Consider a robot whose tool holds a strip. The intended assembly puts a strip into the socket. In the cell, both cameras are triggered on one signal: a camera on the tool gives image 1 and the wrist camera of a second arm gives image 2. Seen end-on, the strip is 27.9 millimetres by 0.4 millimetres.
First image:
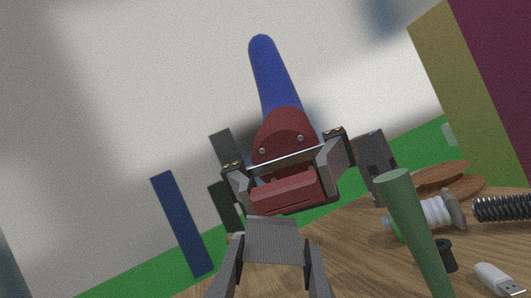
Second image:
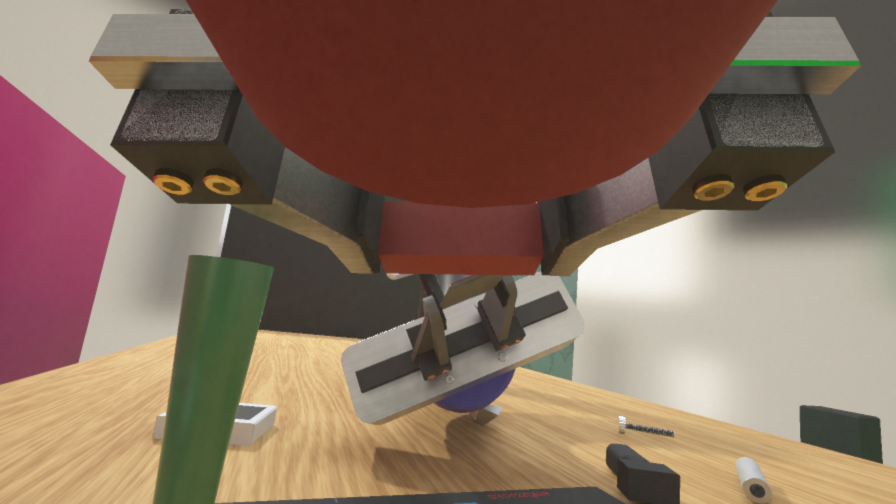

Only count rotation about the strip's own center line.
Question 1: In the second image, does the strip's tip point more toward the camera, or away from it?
Toward
